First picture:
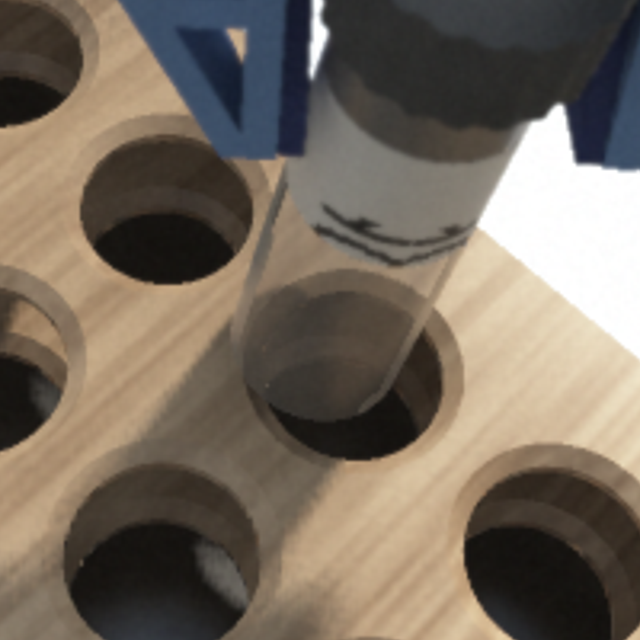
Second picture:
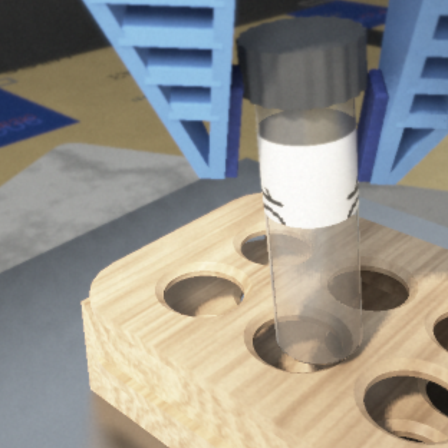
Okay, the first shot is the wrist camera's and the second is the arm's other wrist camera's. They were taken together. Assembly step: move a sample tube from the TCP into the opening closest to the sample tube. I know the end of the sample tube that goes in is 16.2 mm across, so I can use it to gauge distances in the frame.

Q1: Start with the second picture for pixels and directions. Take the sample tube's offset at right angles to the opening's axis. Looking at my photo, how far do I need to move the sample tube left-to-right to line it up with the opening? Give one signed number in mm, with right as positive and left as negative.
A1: -4.0 mm
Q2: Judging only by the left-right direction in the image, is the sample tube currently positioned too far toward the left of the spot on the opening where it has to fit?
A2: No
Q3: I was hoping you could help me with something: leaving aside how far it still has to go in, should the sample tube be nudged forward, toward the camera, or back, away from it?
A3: back
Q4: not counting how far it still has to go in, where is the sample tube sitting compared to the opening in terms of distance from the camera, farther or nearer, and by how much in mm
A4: nearer, 1.2 mm
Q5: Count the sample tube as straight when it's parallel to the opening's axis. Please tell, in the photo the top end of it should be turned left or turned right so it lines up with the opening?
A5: right
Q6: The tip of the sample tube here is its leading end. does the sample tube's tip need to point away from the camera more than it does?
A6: no
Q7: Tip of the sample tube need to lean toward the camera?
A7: Yes
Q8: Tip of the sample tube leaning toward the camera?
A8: No
